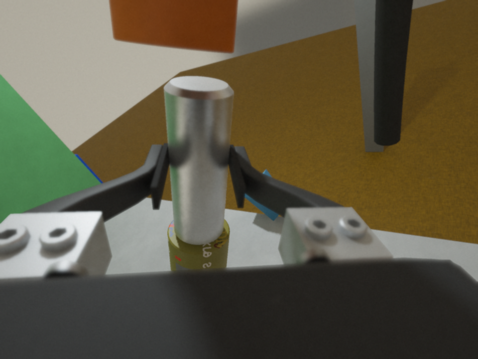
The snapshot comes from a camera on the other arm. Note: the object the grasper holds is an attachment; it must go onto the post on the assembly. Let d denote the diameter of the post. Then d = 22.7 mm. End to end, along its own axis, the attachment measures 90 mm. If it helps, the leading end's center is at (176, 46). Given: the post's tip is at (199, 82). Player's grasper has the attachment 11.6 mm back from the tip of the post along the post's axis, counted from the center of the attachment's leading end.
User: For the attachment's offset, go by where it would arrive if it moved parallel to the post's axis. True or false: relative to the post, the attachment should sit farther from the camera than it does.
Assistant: True
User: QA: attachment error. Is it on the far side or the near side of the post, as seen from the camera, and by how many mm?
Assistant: Near side, 12.4 mm
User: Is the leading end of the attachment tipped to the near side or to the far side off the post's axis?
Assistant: Near side
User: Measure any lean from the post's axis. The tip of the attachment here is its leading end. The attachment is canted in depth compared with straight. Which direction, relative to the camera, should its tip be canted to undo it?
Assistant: Away from the camera
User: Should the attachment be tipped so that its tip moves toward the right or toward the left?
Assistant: Its tip should move toward the right.
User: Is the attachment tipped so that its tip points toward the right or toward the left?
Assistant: Its tip points toward the left.
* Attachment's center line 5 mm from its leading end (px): (176, 23)
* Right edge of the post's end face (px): (227, 84)
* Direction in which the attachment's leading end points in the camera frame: [-0.11, 0.88, 0.47]
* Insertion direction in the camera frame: [-0.09, 0.83, 0.55]
